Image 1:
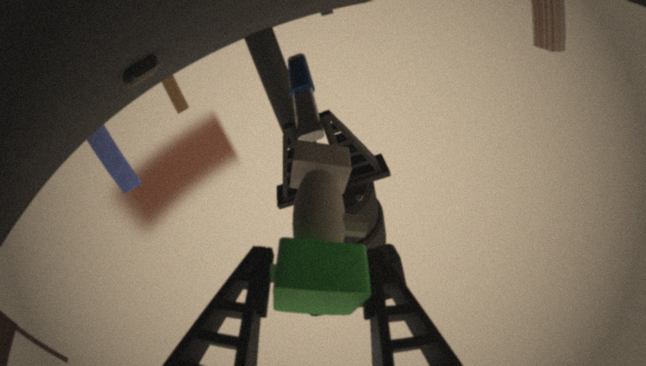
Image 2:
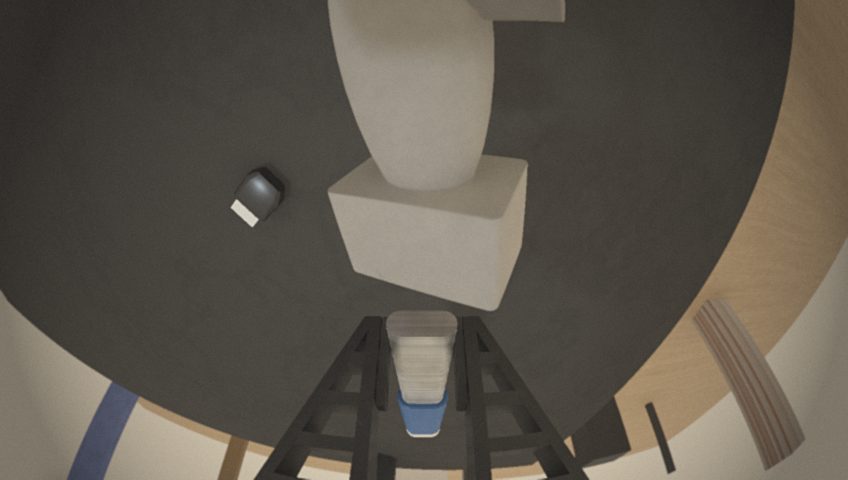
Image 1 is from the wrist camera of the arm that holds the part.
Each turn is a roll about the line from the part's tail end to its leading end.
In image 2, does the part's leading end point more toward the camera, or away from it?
Away
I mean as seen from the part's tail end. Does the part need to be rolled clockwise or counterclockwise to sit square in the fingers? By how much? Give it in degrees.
Counterclockwise, 8°
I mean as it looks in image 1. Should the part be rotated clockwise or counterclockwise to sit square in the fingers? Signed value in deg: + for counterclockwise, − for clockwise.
8
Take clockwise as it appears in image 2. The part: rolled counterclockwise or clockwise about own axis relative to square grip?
Clockwise
